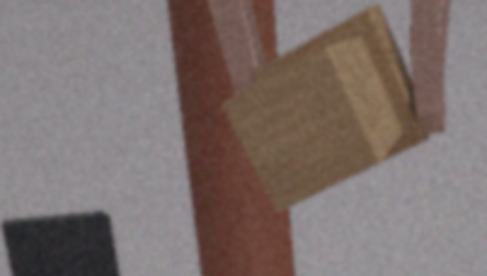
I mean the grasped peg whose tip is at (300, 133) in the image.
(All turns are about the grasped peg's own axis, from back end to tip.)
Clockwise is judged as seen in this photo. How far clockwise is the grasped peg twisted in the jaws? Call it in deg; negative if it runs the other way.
-14.5
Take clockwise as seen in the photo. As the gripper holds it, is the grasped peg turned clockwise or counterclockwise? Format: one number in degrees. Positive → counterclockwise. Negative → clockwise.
+14.5
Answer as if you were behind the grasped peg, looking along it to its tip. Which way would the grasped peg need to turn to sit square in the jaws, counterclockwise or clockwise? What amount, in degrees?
14.5 degrees counterclockwise
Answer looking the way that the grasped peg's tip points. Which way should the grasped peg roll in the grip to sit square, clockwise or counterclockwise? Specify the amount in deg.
14.5 degrees counterclockwise
